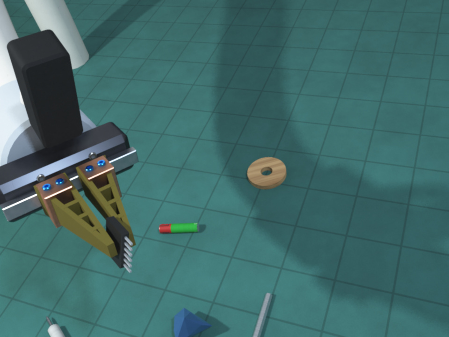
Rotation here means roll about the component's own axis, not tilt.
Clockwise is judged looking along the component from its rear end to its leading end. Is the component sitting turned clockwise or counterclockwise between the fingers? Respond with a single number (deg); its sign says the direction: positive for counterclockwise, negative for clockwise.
+17

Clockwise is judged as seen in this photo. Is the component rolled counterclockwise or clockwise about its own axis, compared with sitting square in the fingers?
clockwise

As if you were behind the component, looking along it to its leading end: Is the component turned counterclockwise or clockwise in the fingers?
counterclockwise

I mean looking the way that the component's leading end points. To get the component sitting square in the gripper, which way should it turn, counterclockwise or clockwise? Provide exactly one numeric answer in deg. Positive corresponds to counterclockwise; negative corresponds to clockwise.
-17
